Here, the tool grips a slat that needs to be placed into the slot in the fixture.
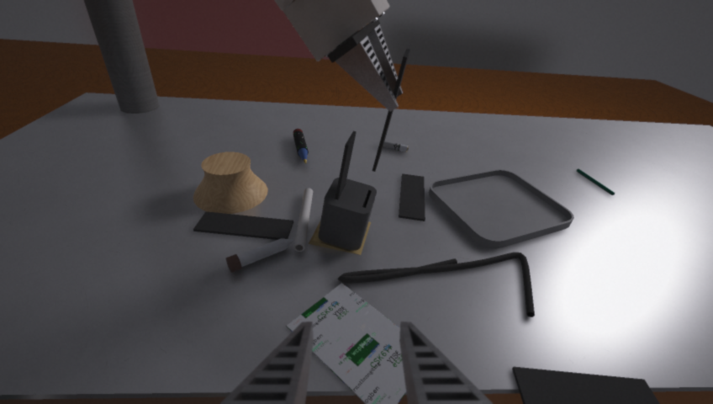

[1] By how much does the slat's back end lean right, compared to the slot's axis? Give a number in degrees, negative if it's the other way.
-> 1
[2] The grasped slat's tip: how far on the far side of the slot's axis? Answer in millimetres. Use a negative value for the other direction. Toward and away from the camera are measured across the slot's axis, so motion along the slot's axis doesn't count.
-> 0.1
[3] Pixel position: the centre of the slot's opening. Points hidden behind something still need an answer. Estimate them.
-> (367, 198)
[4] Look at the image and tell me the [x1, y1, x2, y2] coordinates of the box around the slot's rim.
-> [362, 189, 371, 207]
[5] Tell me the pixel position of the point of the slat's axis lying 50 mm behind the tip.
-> (390, 113)
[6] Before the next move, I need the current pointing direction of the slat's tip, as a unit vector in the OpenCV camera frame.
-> [-0.20, 0.79, 0.59]
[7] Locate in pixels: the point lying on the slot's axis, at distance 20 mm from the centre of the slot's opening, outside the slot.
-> (371, 182)
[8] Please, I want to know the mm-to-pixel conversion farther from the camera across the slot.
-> 0.6
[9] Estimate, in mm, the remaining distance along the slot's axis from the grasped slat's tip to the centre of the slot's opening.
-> 41.1 mm
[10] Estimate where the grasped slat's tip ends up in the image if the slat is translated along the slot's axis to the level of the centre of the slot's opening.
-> (367, 198)
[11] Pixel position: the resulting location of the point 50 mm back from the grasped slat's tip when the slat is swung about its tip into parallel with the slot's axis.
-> (389, 113)
